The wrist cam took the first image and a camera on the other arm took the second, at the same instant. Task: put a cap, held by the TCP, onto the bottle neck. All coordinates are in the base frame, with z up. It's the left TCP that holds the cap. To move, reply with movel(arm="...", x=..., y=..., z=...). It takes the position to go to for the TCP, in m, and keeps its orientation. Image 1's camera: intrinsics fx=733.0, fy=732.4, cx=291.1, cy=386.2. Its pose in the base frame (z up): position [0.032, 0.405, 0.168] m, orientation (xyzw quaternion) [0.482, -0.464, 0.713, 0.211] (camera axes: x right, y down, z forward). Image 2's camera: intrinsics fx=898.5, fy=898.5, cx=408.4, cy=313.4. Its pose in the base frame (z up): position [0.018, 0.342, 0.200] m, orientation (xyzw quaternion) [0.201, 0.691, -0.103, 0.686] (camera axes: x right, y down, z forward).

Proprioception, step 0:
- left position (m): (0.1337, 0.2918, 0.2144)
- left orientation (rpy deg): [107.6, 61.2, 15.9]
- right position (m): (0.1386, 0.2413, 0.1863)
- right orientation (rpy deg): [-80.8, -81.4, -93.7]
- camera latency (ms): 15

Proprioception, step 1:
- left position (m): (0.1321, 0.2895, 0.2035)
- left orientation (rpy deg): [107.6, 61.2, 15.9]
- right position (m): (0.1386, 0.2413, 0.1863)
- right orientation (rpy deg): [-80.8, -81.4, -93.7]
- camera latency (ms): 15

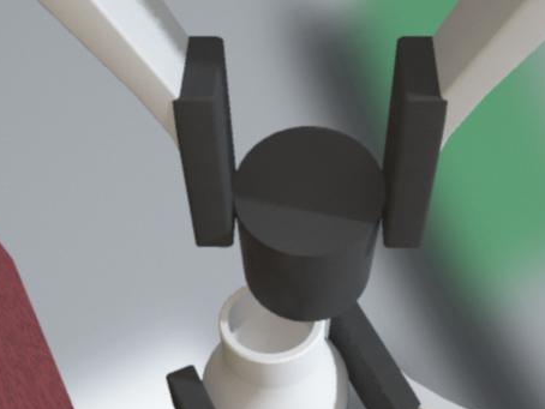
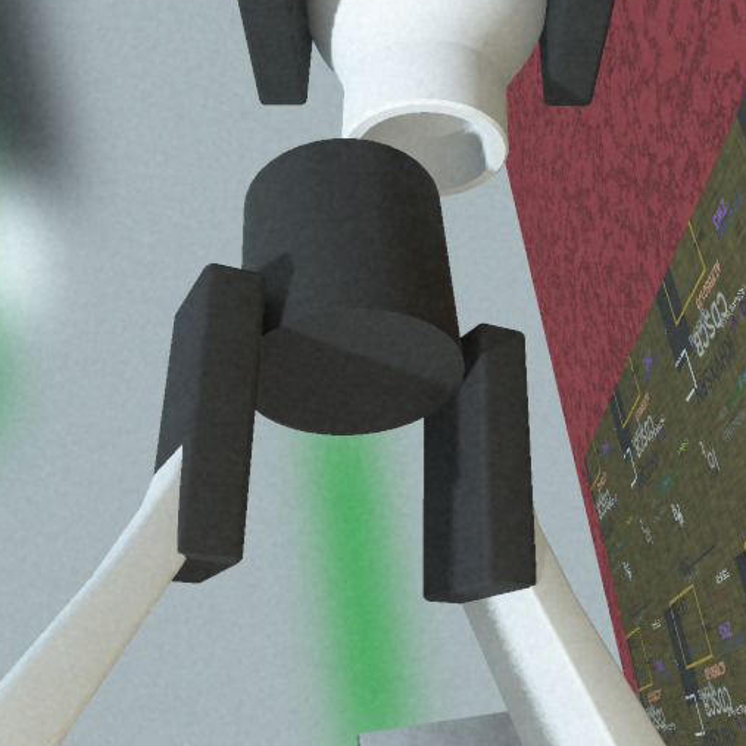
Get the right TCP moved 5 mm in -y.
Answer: movel(arm="right", x=0.1386, y=0.2363, z=0.1863)
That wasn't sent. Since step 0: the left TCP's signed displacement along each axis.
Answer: (-0.0016, -0.0023, -0.0109)
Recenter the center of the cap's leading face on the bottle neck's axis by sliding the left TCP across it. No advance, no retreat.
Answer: movel(arm="left", x=0.1258, y=0.2914, z=0.1909)
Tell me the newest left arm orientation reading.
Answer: [107.6, 61.2, 15.9]
